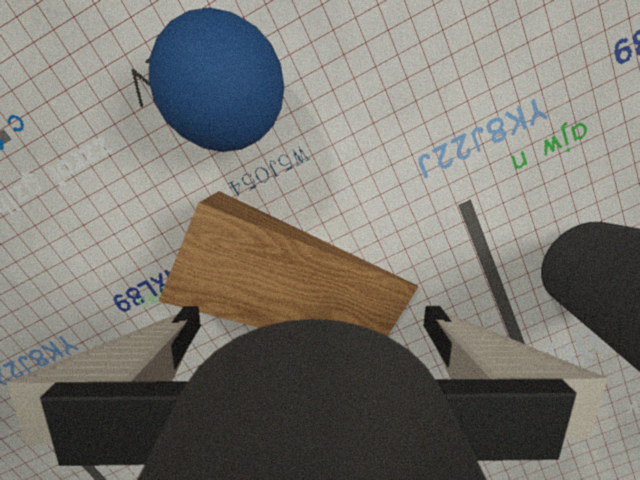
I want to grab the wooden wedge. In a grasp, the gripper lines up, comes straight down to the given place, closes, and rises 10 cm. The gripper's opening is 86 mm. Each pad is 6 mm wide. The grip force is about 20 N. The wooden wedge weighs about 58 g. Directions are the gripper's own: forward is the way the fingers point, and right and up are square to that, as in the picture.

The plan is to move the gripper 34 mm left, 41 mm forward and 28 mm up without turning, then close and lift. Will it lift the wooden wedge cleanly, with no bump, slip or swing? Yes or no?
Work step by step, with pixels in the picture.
Open fingertips: (150, 220) and (332, 220)
Their height above the table: 10 mm
Way in: clear.
The fingers overlap it by 21 mm from their tips.
They meet a corner or a slope.
That's too steep for friction to hold.
Answer: No

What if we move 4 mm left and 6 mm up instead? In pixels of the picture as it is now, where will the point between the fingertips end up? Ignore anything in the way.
(301, 302)

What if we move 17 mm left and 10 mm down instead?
(269, 338)
